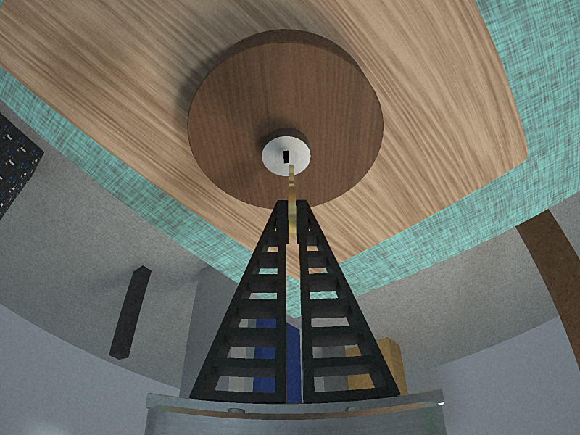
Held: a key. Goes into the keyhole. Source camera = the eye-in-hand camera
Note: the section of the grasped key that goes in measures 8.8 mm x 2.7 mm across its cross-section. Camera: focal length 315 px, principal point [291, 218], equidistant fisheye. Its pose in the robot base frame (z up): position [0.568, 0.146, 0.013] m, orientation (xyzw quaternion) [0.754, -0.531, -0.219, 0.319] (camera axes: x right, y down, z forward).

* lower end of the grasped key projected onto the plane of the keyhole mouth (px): [291, 160]
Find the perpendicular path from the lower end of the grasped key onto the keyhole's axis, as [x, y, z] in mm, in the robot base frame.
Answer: [1.2, 3.8, 0.0]
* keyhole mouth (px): [286, 157]
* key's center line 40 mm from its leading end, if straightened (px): [292, 213]
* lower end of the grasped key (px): [291, 167]
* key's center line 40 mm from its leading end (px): [292, 213]
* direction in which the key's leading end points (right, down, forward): [-0.01, -0.71, 0.70]
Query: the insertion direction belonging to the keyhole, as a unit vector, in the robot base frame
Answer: [0.00, 0.00, -1.00]
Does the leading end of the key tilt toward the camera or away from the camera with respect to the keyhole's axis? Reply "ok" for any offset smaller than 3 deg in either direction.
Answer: ok
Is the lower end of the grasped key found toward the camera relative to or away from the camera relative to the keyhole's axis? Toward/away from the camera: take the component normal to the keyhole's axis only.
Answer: away
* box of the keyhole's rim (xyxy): [283, 150, 289, 163]
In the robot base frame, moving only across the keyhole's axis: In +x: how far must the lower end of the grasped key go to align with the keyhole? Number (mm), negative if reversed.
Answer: 1.2
